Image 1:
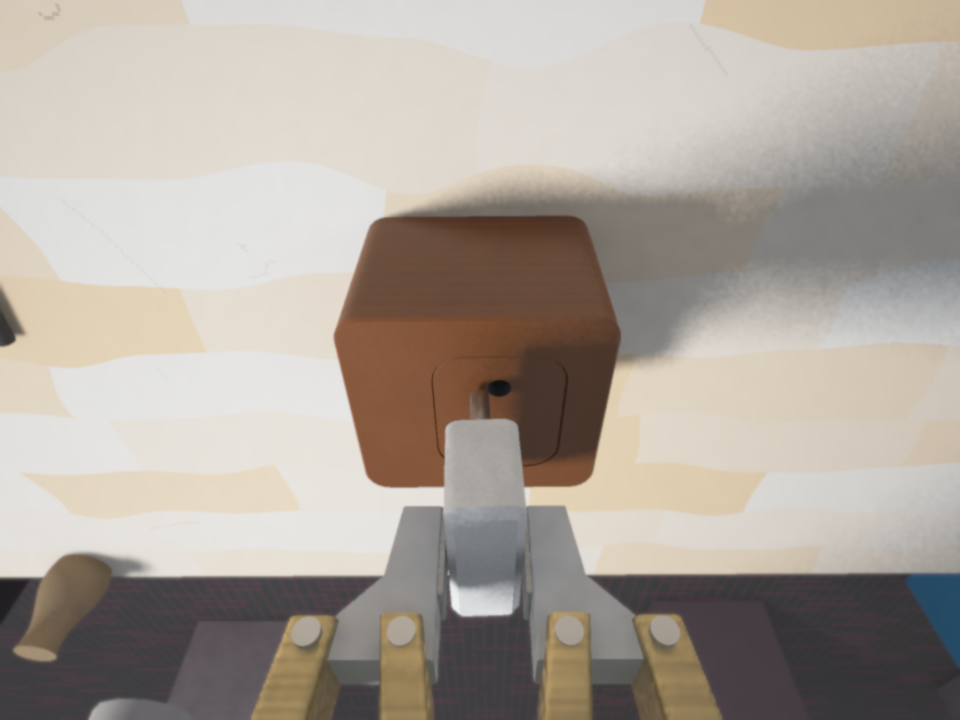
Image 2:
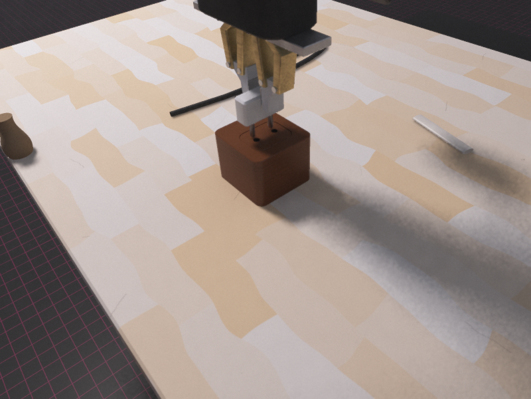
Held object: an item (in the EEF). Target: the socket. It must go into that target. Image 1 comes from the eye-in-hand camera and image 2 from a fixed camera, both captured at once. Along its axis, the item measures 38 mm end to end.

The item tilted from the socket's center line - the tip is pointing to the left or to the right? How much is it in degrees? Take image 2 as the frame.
0°

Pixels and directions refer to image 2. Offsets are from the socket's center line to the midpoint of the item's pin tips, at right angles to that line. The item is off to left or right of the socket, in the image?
Left

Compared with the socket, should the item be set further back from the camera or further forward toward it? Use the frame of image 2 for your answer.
Further forward

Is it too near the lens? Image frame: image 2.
No

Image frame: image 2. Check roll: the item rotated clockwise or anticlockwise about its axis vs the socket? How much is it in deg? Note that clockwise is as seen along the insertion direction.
0°

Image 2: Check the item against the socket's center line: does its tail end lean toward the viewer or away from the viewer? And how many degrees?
2° toward
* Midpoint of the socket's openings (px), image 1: (498, 416)
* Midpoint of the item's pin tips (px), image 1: (480, 422)
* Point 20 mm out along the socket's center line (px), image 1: (501, 484)
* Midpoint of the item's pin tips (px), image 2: (261, 131)
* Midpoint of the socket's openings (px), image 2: (265, 135)
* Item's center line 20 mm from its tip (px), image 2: (260, 110)
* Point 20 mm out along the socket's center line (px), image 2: (264, 114)
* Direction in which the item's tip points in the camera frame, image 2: [0.05, 0.73, 0.68]
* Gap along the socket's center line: 1.9 mm
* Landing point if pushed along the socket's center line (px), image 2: (261, 133)
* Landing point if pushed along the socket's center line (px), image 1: (480, 417)

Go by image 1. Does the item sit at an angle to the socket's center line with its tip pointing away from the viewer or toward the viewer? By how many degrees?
1° toward
